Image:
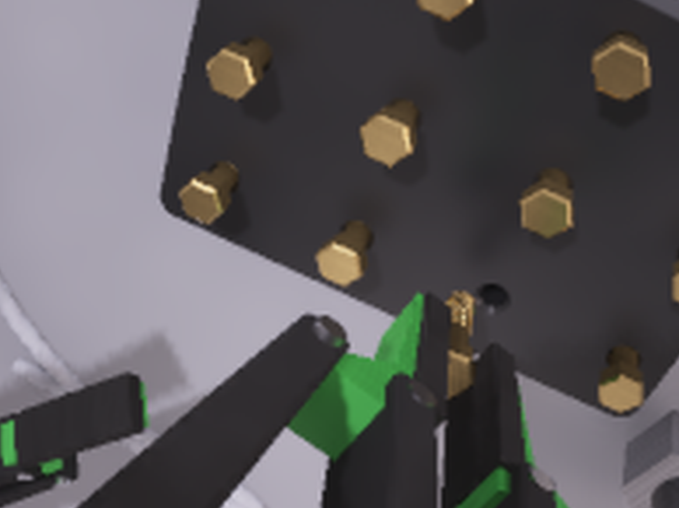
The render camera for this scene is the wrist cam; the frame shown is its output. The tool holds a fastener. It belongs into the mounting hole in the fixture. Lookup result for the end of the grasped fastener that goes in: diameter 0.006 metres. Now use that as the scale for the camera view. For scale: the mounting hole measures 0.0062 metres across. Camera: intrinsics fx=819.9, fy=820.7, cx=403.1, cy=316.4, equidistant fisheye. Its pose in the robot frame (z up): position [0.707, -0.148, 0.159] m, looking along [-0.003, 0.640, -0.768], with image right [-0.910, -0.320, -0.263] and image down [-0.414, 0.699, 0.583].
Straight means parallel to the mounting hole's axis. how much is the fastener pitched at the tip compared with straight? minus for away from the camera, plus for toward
-11°
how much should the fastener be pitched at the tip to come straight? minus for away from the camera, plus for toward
+11°
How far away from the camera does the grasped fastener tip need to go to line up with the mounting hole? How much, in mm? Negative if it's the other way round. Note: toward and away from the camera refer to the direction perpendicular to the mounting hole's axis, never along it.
2.7
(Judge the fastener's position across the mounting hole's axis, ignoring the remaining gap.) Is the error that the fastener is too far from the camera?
No
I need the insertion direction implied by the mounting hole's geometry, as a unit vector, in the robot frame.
[0.00, 0.00, -1.00]
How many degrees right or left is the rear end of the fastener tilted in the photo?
4° right.
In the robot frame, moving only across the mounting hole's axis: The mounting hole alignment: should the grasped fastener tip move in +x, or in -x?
-x
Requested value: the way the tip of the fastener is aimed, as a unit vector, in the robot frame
[0.05, 0.20, -0.98]
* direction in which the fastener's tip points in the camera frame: [0.15, -0.45, 0.88]
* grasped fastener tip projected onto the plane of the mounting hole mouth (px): [469, 280]
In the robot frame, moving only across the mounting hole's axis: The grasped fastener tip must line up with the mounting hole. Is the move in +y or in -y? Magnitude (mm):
+y, 1.9 mm
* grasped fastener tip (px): [461, 303]
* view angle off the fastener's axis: 27°
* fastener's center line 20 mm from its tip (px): [451, 350]
